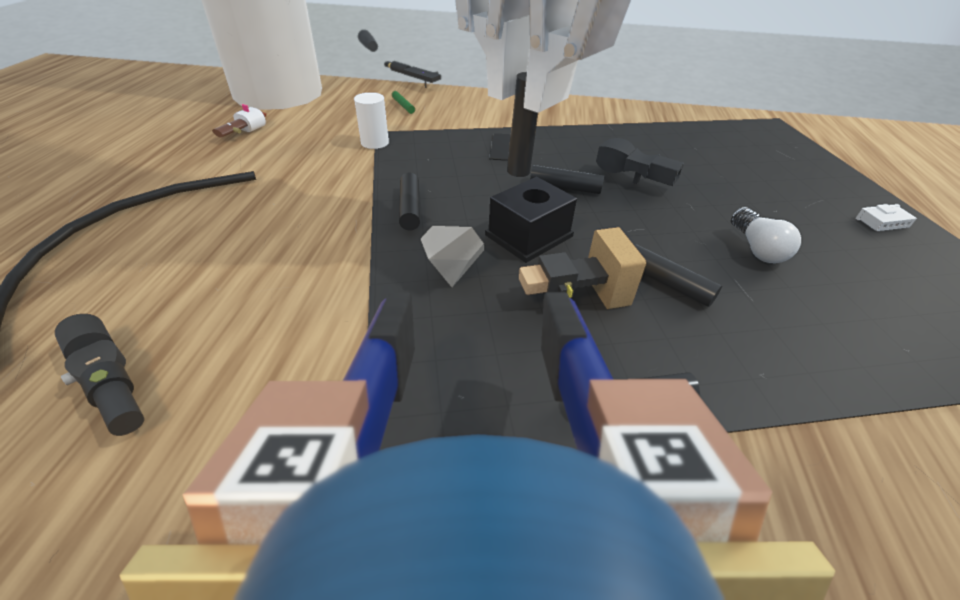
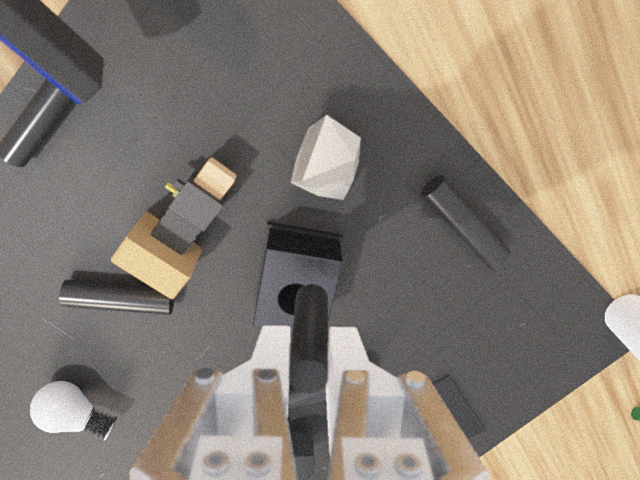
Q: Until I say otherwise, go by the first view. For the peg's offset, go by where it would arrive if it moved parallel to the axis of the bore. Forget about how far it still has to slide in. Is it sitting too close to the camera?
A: Yes

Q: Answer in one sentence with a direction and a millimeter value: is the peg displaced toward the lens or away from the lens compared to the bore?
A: It is displaced 5.4 mm toward the lens.

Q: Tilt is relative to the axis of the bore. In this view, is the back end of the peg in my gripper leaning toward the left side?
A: No

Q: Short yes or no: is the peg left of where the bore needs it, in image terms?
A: Yes

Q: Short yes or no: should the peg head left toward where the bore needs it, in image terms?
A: No
